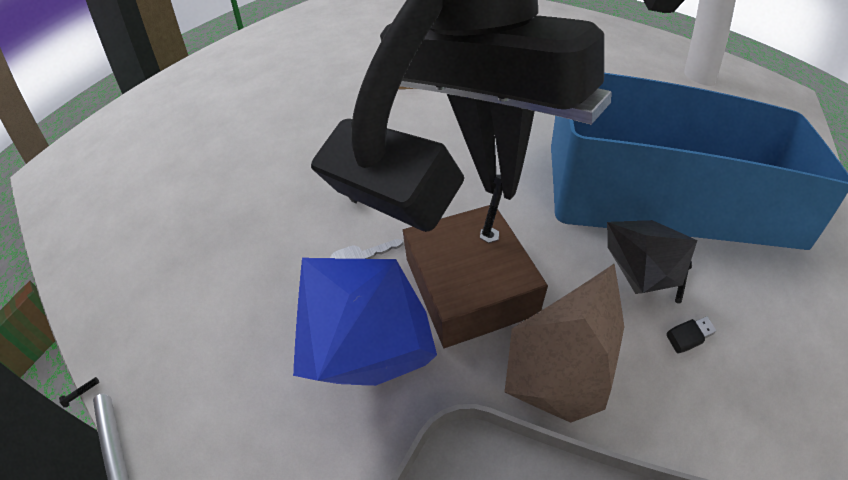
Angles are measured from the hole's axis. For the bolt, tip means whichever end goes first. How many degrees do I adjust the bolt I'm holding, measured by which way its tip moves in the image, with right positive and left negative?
11°
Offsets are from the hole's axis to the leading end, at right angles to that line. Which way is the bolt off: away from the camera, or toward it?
toward
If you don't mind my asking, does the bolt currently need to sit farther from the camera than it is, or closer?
farther
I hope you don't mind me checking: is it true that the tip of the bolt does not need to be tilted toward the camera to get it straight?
Yes
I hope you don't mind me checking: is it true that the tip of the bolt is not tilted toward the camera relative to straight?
No
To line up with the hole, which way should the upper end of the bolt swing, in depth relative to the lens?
Toward the lens
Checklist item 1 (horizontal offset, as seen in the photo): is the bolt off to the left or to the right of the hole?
Left
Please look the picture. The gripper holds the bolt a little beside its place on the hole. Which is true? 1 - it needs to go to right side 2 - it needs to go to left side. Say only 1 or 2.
1
